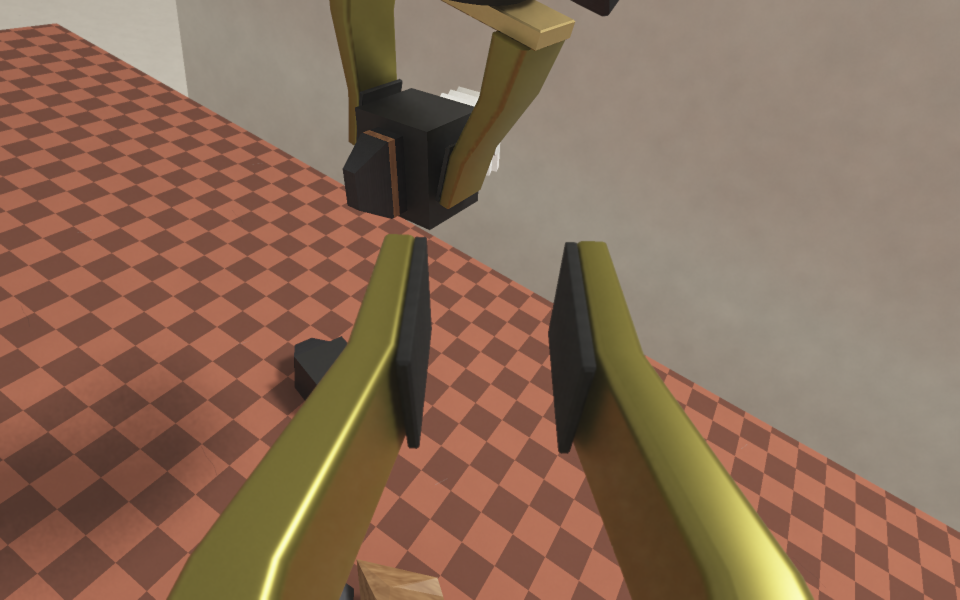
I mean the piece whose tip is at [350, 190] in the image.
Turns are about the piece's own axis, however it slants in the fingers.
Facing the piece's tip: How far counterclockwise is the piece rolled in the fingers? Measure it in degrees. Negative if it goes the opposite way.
13.6
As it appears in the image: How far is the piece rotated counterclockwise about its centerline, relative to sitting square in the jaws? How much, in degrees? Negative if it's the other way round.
13.6
